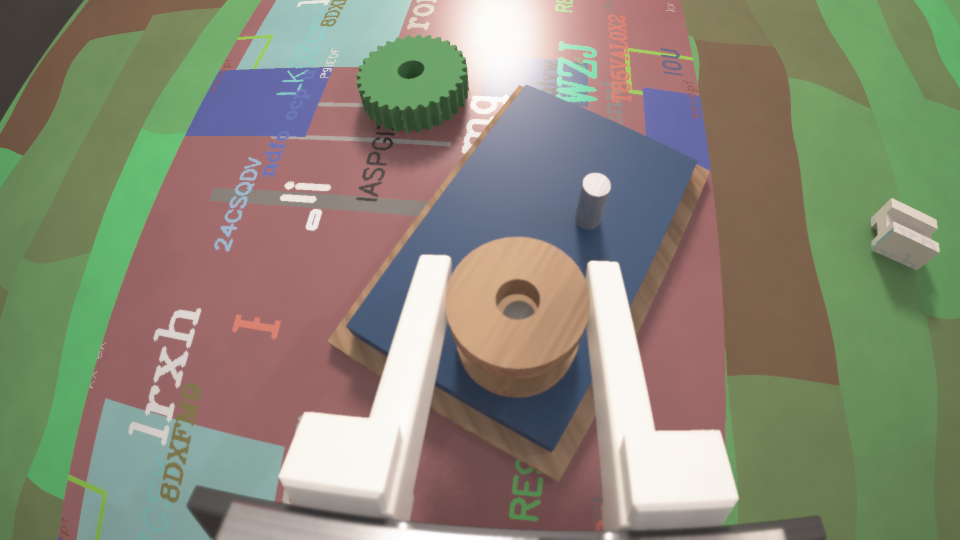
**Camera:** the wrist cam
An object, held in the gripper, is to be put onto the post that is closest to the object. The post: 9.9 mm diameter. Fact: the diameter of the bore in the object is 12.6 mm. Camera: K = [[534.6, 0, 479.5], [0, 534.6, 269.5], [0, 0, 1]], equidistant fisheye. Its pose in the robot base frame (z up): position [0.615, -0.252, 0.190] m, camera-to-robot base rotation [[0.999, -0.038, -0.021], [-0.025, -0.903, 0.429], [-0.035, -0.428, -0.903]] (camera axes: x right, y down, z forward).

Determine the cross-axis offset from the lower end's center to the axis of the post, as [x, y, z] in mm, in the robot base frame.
[0.6, 0.1, 0.0]
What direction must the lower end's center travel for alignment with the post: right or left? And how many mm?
1 mm right
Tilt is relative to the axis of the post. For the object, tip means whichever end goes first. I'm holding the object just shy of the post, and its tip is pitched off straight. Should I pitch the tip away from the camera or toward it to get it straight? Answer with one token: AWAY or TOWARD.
AWAY
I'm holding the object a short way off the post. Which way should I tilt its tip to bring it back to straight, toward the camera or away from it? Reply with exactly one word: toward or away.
away
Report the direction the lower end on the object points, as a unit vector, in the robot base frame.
[0.01, -0.05, -1.00]
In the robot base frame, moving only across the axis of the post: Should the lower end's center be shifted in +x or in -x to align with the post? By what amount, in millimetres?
1 mm +x
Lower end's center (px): (517, 313)
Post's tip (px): (519, 315)
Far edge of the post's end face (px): (520, 300)
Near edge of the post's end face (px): (517, 331)
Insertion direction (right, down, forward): [0.04, 0.43, 0.90]
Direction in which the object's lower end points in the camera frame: [0.05, 0.47, 0.88]
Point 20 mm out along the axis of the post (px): (521, 289)
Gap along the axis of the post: 2 mm
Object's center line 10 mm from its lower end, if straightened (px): (518, 300)
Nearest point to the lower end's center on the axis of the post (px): (519, 313)
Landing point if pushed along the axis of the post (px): (517, 315)
